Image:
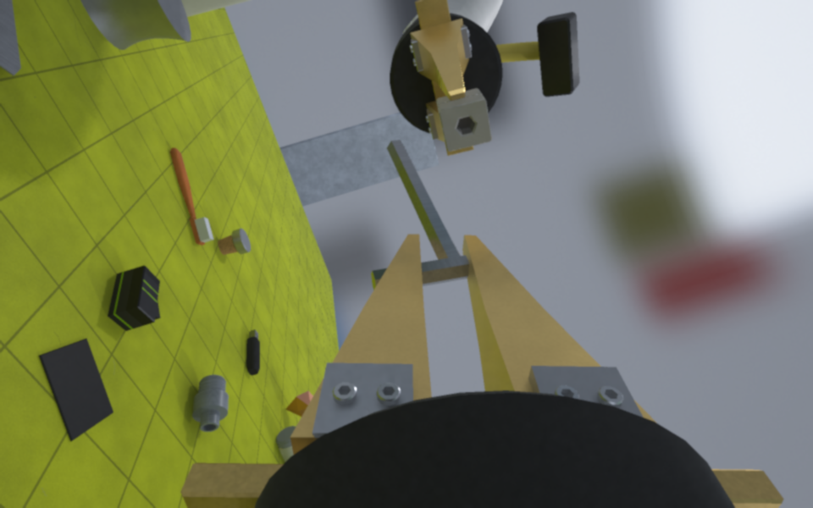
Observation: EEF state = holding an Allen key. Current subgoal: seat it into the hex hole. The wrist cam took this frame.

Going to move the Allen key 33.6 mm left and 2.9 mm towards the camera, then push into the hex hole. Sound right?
No. That move goes the wrong way. Tilt the Allen key's back end 13 degrees left and 16 degrees towards the camera, pivoting on its leading end. Turn it 15 degrees counterclockwise, as seen from its back end. Move the Allen key 33.6 mm right and 2.9 mm towards the camera. Then push it straight in.
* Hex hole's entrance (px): [466, 126]
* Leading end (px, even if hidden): [395, 146]
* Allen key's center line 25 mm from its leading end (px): [409, 176]
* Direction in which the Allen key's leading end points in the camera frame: [-0.27, -0.68, 0.68]
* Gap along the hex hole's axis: 2.6 mm
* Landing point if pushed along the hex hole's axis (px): [395, 144]
